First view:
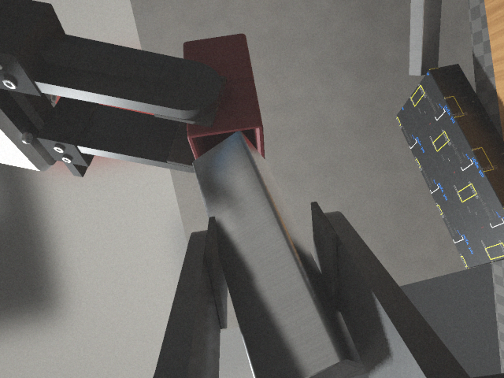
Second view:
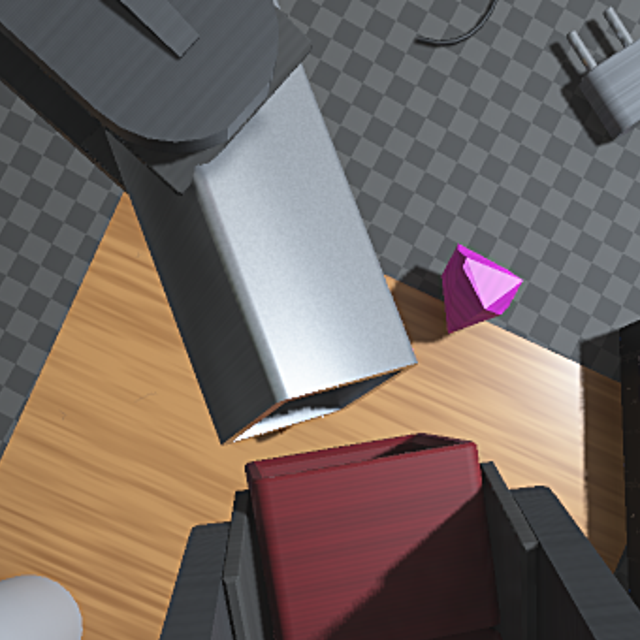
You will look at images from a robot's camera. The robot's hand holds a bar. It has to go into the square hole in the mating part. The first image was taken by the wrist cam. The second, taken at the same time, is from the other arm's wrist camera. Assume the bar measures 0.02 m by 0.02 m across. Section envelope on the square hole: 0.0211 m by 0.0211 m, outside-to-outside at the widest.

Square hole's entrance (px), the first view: [229, 152]
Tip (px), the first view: [230, 162]
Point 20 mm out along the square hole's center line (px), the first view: [235, 200]
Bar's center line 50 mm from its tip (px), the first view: [281, 292]
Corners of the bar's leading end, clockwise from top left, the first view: [190, 163], [239, 129], [267, 162], [222, 190]
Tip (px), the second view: [316, 406]
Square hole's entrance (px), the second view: [348, 453]
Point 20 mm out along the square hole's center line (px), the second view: [323, 291]
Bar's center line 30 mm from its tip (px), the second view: [232, 184]
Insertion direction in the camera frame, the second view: [0.16, 0.98, 0.11]
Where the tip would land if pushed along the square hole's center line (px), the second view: [324, 457]
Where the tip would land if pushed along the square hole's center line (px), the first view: [228, 147]
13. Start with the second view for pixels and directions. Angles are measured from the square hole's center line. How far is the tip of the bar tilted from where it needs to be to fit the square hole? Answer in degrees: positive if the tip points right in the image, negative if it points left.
+12°
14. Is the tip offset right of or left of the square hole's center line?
Left
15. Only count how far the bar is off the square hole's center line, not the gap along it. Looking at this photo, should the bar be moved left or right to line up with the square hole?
It should be moved right.
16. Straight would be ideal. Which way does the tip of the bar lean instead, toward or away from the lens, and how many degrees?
Toward the lens, 10°
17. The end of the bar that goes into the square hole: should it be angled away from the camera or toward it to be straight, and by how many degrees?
Away from the camera, 10°
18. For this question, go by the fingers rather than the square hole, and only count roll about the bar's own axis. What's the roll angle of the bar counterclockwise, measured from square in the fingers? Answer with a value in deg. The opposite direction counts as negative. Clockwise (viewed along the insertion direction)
24
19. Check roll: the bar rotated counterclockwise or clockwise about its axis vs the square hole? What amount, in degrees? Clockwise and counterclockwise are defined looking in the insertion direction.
Counterclockwise, 23°
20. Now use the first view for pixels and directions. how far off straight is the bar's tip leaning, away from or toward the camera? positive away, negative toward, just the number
+11°
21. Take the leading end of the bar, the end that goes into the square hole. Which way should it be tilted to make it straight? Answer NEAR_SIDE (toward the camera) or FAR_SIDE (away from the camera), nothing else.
NEAR_SIDE
